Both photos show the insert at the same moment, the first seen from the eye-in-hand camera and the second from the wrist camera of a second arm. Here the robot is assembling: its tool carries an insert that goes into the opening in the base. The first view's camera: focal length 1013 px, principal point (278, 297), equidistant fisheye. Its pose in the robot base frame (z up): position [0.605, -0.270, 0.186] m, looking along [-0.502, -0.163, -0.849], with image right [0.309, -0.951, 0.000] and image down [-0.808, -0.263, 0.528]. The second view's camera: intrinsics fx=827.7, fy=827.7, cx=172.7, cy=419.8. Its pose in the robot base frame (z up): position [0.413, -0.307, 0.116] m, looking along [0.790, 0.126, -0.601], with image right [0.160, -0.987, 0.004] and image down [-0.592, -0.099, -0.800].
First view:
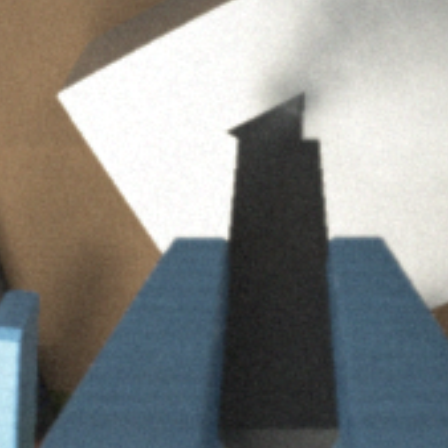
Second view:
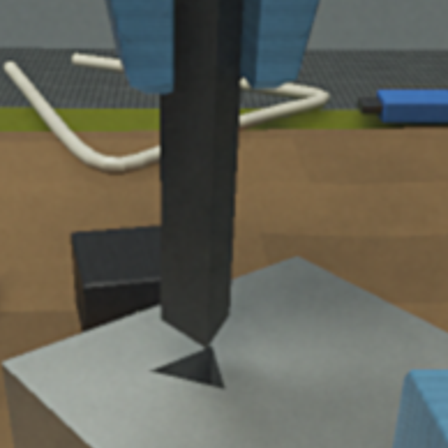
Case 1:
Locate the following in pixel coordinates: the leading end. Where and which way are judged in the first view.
(278, 159)
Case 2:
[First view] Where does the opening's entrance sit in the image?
(276, 133)
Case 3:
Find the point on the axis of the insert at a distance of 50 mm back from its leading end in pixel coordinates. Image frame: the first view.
(278, 334)
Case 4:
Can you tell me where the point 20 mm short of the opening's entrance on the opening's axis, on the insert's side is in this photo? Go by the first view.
(276, 184)
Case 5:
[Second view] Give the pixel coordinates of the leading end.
(199, 327)
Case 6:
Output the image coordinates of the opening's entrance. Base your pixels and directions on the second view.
(195, 368)
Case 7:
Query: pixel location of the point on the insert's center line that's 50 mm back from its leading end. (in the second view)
(206, 31)
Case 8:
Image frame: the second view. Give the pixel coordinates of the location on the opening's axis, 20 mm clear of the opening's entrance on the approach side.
(197, 272)
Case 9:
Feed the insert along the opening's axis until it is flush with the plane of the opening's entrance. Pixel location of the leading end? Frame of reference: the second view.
(198, 370)
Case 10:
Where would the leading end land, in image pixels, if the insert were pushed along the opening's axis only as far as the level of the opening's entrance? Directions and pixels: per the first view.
(278, 137)
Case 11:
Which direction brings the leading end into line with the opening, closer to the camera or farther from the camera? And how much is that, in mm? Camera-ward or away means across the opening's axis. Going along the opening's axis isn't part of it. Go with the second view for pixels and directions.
Farther, 0.6 mm
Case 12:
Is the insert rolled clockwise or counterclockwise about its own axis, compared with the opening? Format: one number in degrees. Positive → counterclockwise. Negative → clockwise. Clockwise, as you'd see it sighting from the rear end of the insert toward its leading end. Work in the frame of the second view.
-28.0
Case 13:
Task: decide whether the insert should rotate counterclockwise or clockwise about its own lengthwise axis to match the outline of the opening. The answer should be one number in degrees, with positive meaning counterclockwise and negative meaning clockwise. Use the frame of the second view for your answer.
28.0
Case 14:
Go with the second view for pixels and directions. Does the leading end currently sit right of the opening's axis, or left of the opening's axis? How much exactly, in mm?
Right, 0.5 mm
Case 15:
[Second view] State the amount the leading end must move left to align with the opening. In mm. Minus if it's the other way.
0.5
